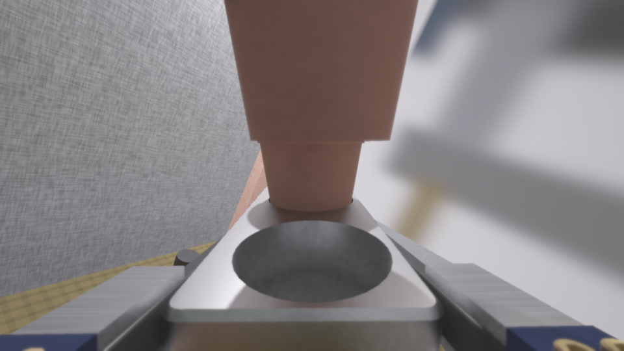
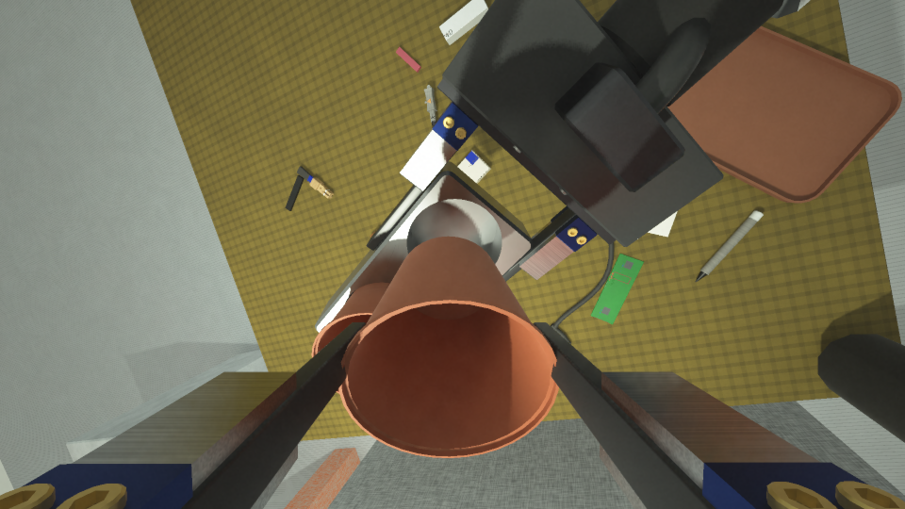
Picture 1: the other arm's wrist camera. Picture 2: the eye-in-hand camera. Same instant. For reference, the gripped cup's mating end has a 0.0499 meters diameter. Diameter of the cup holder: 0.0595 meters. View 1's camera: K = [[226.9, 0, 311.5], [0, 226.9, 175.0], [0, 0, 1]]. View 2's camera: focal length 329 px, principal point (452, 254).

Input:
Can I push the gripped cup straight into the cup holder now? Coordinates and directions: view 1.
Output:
Yes. It's lined up and straight, so guide it straight in.
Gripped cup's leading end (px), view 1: (319, 140)
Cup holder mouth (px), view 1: (312, 248)
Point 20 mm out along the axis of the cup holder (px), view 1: (312, 198)
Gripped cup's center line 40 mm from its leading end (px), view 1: (319, 22)
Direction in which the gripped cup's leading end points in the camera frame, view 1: [0.00, 0.99, 0.17]
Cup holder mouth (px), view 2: (454, 245)
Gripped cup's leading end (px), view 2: (448, 281)
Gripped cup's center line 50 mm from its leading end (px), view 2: (449, 350)
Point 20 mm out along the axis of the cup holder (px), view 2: (455, 260)
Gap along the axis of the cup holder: 41.7 mm
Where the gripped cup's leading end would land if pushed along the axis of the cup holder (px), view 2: (448, 245)
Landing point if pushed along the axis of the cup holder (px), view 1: (318, 244)
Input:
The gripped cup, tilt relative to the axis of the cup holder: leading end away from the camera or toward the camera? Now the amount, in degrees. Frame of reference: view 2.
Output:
0°
